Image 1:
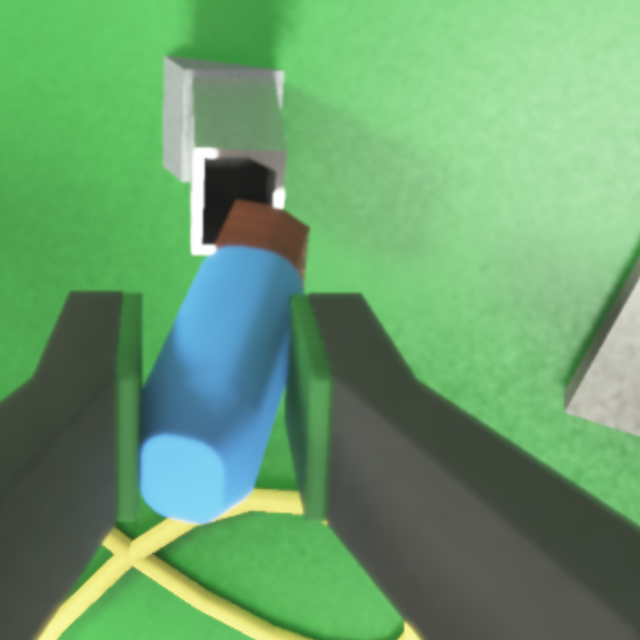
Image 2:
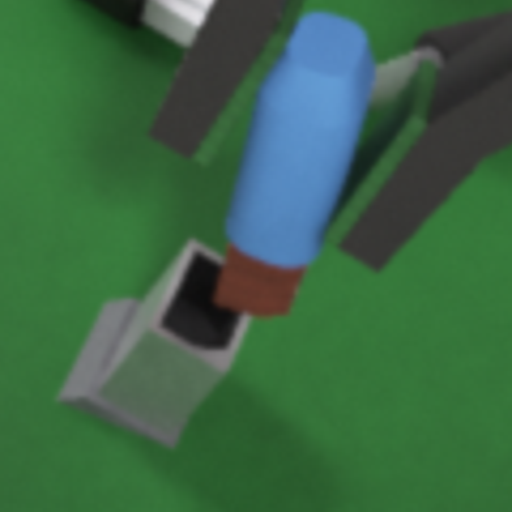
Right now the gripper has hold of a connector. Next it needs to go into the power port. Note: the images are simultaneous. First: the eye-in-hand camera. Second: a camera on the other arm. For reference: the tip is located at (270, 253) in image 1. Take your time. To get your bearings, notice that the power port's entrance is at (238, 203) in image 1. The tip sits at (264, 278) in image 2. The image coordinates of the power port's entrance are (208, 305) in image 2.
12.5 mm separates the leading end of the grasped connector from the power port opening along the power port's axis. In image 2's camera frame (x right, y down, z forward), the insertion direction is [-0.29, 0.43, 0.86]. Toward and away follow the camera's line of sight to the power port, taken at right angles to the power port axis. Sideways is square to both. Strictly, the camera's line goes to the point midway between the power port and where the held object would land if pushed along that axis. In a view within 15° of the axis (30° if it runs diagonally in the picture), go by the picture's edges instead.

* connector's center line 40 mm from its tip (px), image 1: (197, 440)
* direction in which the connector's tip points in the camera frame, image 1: [0.27, -0.46, 0.85]
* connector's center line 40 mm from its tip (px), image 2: (318, 79)
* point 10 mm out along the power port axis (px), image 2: (235, 272)
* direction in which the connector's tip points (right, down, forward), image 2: [-0.06, 0.60, 0.80]
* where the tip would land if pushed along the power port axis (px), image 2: (230, 318)
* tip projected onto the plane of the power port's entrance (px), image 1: (264, 204)
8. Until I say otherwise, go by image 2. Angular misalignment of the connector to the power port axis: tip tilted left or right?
right
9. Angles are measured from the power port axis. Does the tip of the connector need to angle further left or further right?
Further left
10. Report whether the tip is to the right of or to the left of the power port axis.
right
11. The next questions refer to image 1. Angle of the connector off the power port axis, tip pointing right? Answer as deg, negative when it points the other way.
+16
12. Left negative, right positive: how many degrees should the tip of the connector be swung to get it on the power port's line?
-16°
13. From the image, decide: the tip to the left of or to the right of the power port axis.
right
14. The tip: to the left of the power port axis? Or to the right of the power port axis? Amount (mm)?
right, 3.9 mm
